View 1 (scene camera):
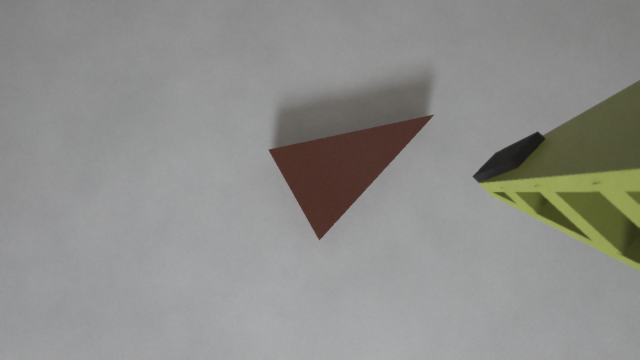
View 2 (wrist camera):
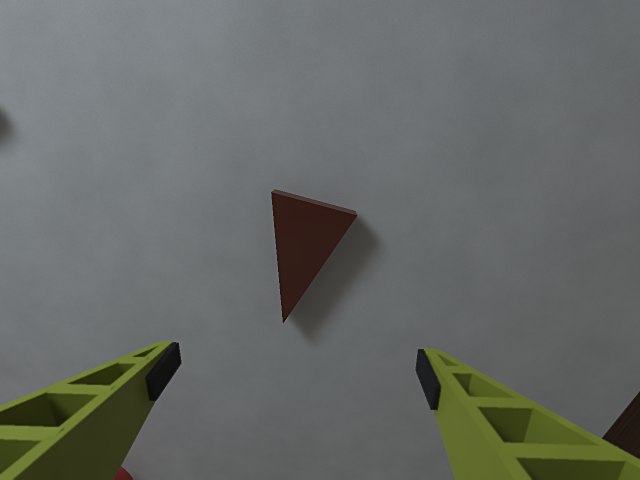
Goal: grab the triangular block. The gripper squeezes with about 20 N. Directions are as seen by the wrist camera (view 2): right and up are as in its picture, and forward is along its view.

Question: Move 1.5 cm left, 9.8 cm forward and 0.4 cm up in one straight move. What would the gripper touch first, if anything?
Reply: Nothing
